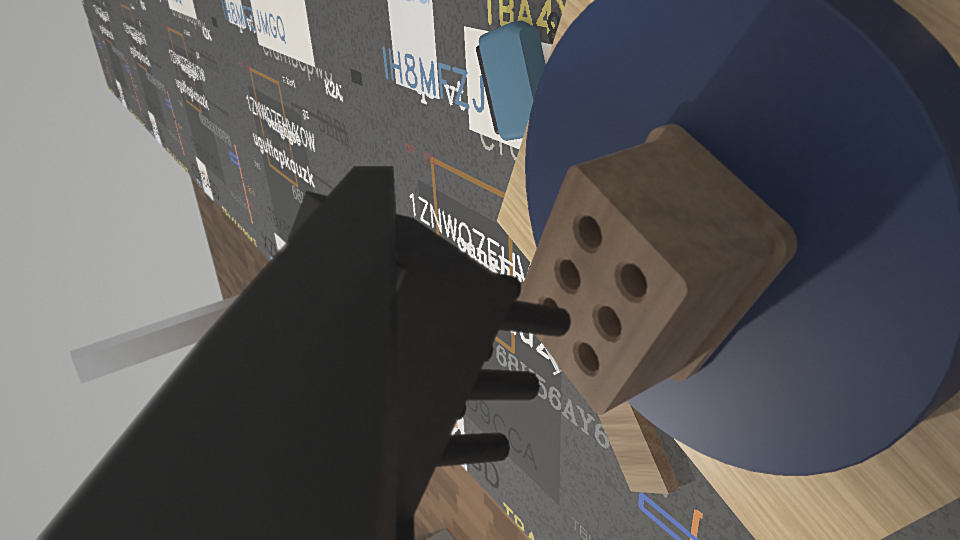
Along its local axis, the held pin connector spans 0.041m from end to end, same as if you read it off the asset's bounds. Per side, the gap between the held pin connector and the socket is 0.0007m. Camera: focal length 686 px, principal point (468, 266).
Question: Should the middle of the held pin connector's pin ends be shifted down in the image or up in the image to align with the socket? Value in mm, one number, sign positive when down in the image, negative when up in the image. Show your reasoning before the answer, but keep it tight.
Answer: Leading end at (505, 367), socket at (586, 298)
Gap along the axis ≈ 20.9 mm
Pushed straight in, it lands at (595, 324)
Its miss has a component of 27.1 px down in the image
Scale that way ≈ 5.44 px/mm
Offset = 27.1 / 5.44 = 5.0 mm
So: -5.0
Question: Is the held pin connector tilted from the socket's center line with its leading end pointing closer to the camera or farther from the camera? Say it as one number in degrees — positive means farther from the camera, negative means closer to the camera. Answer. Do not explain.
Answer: 25
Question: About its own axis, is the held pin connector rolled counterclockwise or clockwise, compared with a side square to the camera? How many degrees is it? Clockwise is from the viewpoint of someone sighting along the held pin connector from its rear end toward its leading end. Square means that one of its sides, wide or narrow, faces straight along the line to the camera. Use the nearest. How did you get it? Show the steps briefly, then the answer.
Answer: Across its leading end, its midline runs from (473, 434) to (538, 296)
Square to the camera, that would run from (501, 448) to (508, 288)
So it's rolled about 29° clockwise
So: Clockwise, 29°
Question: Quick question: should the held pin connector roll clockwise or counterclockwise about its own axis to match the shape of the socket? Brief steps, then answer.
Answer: Across its leading end, its midline runs from (473, 434) to (538, 296)
Matched to the socket, that would run from (458, 413) to (556, 315)
So it's rolled about 21° counterclockwise
So: Clockwise
